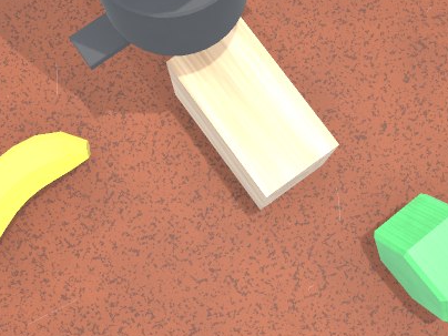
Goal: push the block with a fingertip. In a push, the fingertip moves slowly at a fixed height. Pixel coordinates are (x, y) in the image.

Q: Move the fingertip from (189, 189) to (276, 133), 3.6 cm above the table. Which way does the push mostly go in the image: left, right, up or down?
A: right

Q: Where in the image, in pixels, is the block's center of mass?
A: (249, 117)

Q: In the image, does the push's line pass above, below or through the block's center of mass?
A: Below it

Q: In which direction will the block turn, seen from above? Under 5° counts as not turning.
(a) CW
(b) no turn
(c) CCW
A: c
